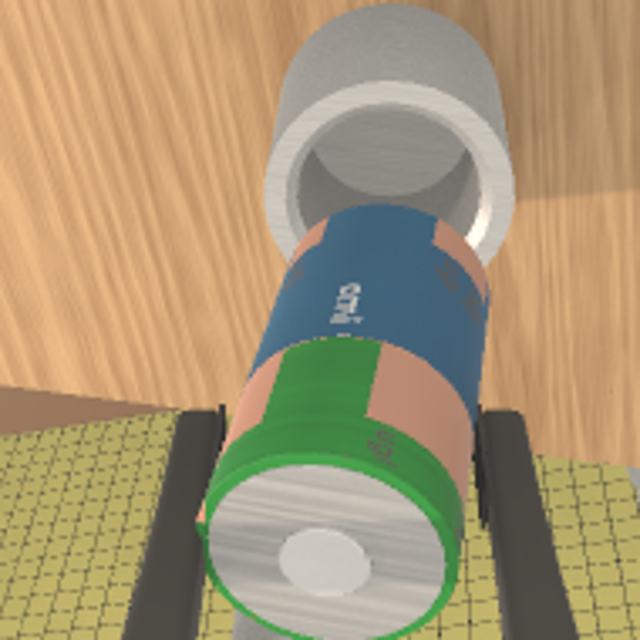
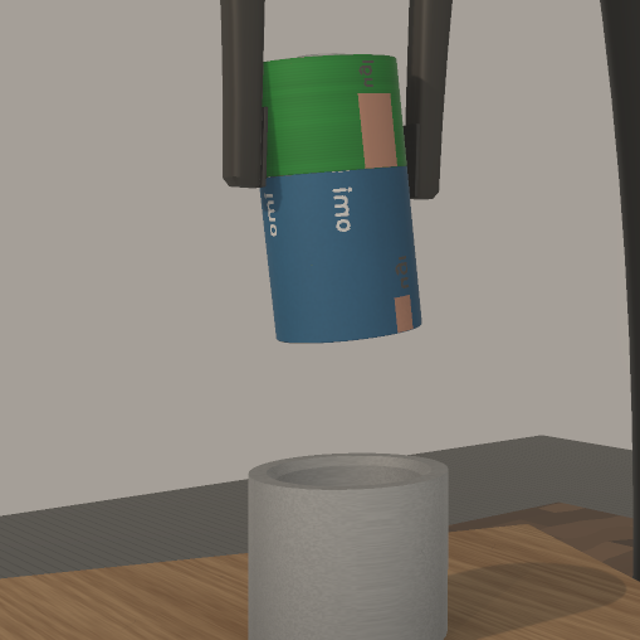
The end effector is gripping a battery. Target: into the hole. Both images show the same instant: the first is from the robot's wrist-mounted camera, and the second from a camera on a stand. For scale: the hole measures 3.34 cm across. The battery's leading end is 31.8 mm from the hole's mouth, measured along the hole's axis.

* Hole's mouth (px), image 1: (388, 201)
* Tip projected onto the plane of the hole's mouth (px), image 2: (349, 470)
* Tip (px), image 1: (387, 294)
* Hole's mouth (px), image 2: (349, 469)
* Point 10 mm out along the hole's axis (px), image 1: (388, 228)
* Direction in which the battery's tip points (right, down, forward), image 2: [0.08, 0.99, 0.12]
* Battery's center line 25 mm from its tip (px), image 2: (338, 223)
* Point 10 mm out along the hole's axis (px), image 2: (349, 426)
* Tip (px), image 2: (350, 332)
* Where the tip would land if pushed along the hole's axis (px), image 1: (388, 201)
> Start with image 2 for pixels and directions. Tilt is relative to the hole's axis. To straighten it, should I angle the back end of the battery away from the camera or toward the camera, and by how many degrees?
Away from the camera, 3 degrees
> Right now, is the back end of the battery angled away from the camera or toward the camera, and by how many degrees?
Toward the camera, 3 degrees
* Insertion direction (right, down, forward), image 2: [-0.01, 1.00, 0.04]
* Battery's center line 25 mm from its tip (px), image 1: (365, 386)
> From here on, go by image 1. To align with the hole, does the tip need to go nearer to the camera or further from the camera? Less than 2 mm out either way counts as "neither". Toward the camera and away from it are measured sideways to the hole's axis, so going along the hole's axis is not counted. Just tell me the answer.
neither
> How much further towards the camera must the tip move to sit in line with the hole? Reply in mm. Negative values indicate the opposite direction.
0
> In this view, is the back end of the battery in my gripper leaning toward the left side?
Yes
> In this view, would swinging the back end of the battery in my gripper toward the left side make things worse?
Yes
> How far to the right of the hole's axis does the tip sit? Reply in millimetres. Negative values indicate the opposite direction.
0
